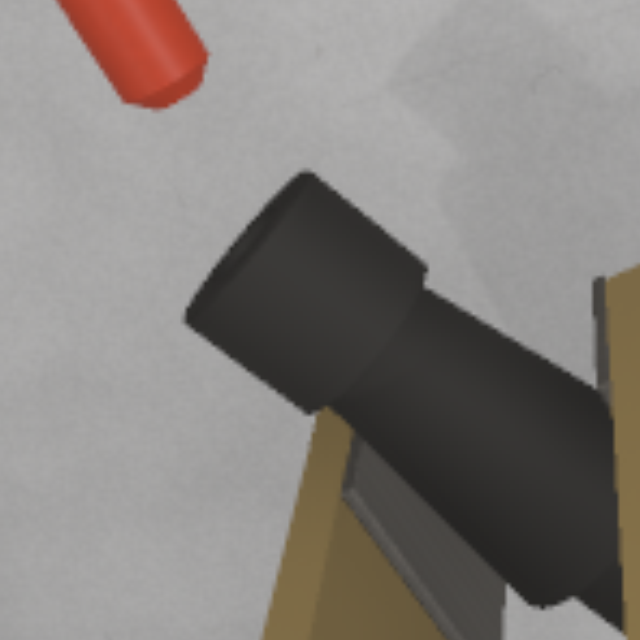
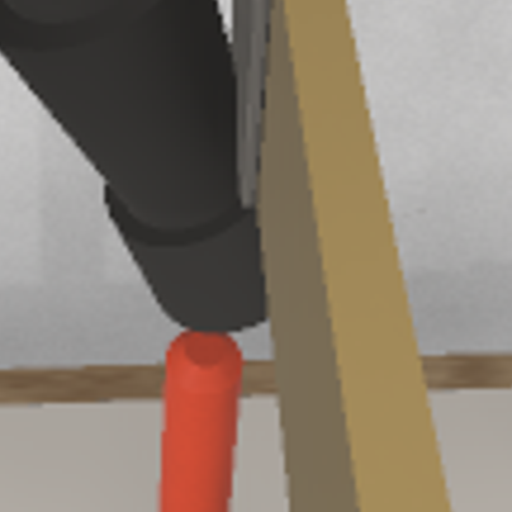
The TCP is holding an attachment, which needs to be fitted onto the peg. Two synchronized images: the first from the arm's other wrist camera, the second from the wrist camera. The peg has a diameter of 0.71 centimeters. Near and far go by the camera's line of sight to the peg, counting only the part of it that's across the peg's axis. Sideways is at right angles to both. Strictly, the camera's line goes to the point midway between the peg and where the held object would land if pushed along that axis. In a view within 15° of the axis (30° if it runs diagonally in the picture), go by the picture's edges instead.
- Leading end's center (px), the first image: (244, 243)
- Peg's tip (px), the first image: (178, 96)
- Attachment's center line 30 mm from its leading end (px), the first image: (536, 469)
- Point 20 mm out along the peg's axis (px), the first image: (318, 314)
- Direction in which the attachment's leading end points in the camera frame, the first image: [-0.73, -0.62, -0.27]
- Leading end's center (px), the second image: (233, 259)
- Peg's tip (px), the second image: (205, 348)
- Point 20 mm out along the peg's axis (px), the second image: (215, 197)
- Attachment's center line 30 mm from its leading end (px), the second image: (112, 18)
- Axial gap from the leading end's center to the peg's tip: 12 mm
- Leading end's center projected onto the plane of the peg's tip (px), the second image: (226, 348)
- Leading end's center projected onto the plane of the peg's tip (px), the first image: (155, 107)

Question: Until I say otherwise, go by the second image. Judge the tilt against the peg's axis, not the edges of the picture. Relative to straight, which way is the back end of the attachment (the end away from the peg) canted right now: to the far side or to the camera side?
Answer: Camera side

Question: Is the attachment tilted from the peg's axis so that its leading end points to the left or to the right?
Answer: Right

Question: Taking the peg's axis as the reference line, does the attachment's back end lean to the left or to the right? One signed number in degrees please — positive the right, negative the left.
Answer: -21

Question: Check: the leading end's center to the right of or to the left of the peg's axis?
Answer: Right

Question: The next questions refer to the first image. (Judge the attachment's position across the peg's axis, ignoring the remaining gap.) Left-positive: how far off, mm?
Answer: 2 mm

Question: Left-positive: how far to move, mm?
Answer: -2 mm
